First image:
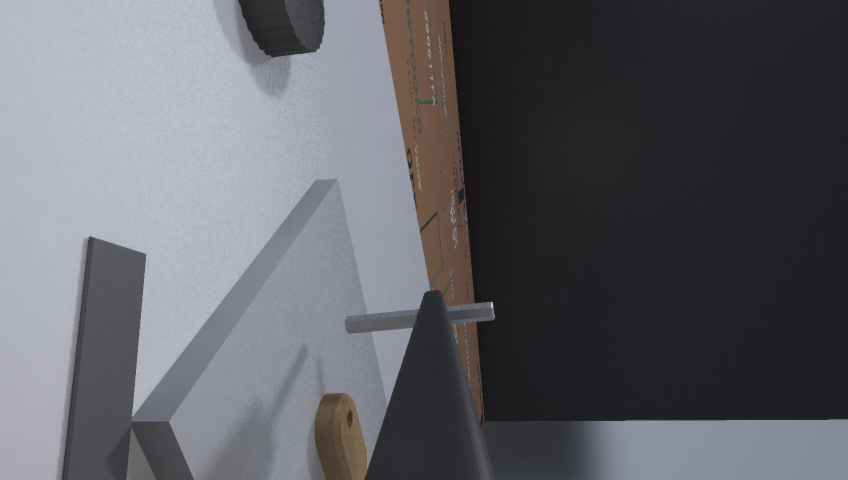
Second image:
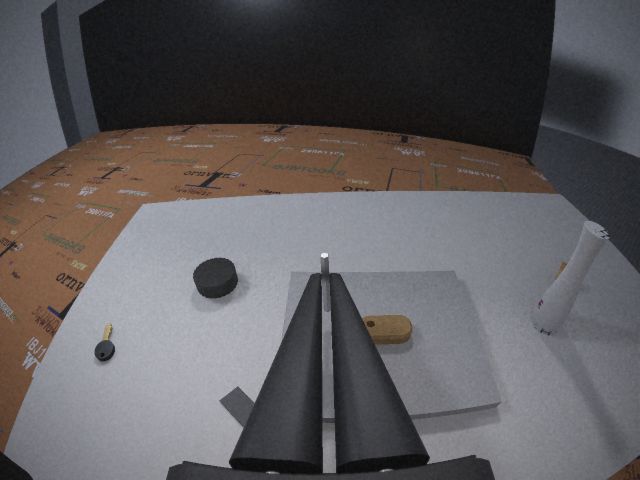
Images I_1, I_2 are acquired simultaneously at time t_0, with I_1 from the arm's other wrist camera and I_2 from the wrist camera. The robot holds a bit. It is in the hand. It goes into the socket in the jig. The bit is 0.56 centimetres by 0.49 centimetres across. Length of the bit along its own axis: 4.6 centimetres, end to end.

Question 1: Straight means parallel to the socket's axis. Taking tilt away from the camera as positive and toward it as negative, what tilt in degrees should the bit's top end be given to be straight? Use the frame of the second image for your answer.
-3°

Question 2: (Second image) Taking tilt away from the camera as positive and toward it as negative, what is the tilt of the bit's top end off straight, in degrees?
+3°

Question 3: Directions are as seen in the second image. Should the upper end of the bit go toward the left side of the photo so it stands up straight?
No

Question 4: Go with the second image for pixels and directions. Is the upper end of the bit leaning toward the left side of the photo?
Yes

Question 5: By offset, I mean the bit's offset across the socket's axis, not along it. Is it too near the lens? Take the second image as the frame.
No

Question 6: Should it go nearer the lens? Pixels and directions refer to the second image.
Yes

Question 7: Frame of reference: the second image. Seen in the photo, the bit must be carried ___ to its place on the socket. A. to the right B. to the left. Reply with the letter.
A

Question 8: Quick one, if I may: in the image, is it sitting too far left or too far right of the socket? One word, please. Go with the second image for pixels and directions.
left
